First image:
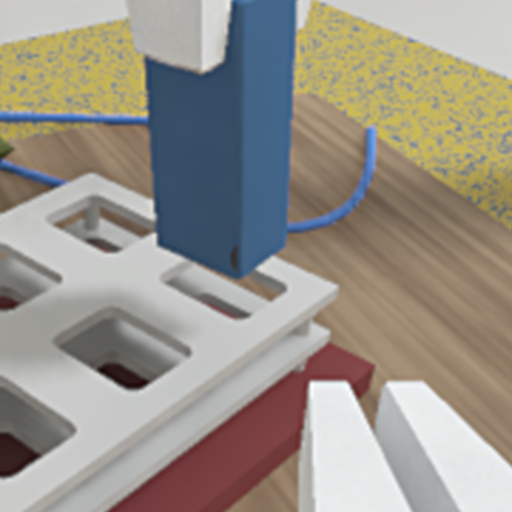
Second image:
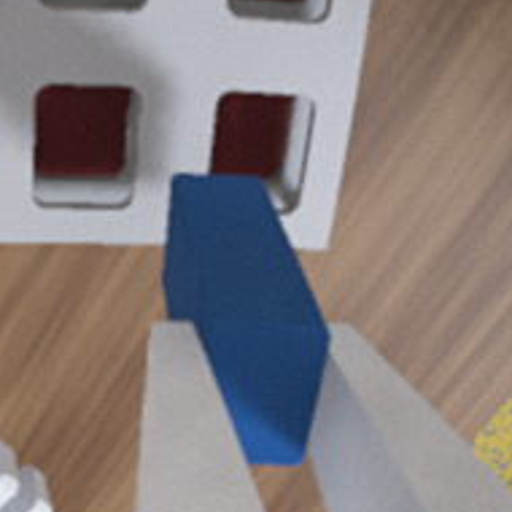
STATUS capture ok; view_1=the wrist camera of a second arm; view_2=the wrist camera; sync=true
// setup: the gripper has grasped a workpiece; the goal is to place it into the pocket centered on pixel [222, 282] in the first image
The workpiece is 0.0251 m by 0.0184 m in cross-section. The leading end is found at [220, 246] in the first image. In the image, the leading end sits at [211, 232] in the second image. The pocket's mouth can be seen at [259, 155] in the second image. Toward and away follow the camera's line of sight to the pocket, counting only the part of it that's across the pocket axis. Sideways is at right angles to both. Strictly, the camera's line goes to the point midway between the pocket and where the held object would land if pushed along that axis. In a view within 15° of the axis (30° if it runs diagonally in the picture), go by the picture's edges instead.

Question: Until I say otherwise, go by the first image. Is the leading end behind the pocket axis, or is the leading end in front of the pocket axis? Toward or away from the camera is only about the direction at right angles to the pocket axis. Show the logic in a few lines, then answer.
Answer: The first image: leading end at [220, 246], pocket at [222, 282]
The second image: leading end at [211, 232], pocket at [259, 155]
Let g be the gap along the axis, d the offset away from the first image's camera, and s the offset to the right in the first image
s ≈ -1.3 mm
In the first image it looks 8.3 mm out along the axis: 0.84 g + 0.54 d = 8.3
In the second image it looks -15.9 mm across the axis (right is positive): 1.0 d + 0.03 s = -15.9
Solving: g = 20.1 mm, d = -15.9 mm
So: In front

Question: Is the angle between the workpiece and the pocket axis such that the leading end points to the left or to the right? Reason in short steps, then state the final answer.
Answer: Leading end at [220, 246]
30 mm back along its center line: [219, 119]
If it were straight, that would be at [231, 118]
The difference has a component of 11.9 px to the left
At about 4.86 px/mm, that's 11.9 / 4.86 = 2.4 mm
Its rear end leans asin(2.4 / 30) = 5° that way, so its leading end points to the right
So: Right

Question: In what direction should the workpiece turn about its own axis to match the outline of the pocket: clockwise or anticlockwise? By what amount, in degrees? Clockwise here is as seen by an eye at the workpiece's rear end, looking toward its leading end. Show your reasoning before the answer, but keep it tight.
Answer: Across its leading end, its midline runs from [180, 229] to [263, 263]
Matched to the pocket, that would run from [180, 229] to [262, 263]
So it's rolled about 0°
So: 0°
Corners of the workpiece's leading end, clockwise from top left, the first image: [155, 246], [204, 214], [286, 245], [238, 281]
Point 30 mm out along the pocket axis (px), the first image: [232, 174]
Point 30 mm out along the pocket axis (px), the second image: [296, 220]
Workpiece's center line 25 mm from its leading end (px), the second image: [229, 293]
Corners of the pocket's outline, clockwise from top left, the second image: [217, 89], [318, 96], [298, 216], [202, 212]
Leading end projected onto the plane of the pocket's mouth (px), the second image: [194, 188]
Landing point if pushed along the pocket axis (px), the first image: [214, 318]
